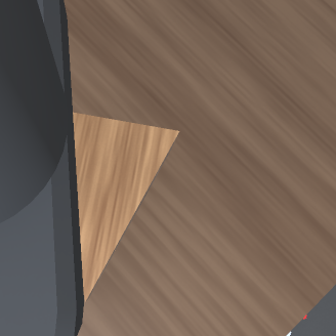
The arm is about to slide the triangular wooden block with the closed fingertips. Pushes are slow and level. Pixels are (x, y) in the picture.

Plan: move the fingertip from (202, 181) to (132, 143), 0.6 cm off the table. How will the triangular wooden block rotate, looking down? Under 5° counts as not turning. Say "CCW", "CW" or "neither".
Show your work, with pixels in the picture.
In the picture, it goes mostly left.
The center of mass is at (109, 184). Projected to the push's height, it's at (110, 188).
The push's line passes above the center of mass.
Pushing left, above the center of mass, turns it counterclockwise.
Answer: CCW
